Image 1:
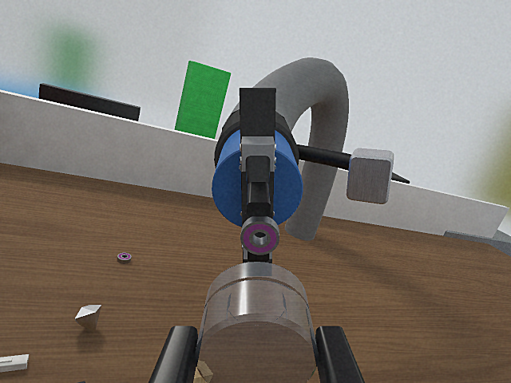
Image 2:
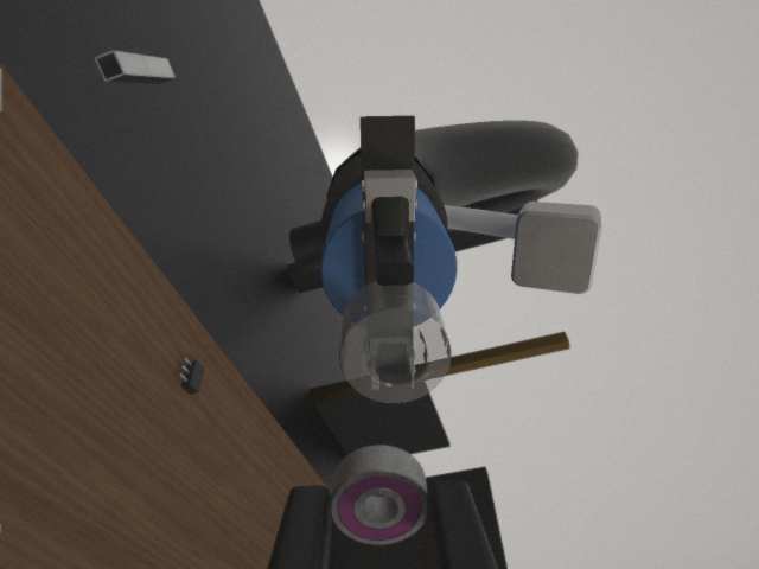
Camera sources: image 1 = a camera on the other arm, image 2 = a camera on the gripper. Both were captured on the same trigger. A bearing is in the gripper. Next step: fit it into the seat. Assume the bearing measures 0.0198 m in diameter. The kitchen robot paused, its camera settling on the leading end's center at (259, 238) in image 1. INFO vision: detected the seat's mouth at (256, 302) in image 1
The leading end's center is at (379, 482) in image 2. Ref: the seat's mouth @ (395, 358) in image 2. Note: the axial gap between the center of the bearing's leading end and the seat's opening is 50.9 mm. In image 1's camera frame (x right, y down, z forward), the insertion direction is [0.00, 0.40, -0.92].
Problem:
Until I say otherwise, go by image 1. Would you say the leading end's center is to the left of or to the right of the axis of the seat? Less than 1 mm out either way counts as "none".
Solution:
right
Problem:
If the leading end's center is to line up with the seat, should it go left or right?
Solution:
left
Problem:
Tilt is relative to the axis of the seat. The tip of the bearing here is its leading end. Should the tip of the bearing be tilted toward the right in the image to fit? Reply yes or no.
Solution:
yes
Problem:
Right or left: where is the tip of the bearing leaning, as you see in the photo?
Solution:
left
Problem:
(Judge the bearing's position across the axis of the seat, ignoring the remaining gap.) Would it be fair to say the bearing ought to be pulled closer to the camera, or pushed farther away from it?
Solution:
pulled
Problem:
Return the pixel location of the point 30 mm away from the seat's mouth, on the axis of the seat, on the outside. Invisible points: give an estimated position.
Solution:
(256, 252)
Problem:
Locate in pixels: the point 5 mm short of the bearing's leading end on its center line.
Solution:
(260, 233)
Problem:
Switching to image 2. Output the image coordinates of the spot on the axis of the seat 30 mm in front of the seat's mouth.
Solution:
(401, 422)
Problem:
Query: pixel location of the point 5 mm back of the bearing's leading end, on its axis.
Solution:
(379, 501)
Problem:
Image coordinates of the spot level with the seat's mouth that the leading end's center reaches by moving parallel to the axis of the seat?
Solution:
(375, 354)
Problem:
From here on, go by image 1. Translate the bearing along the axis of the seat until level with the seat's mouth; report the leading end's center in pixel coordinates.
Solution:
(261, 315)
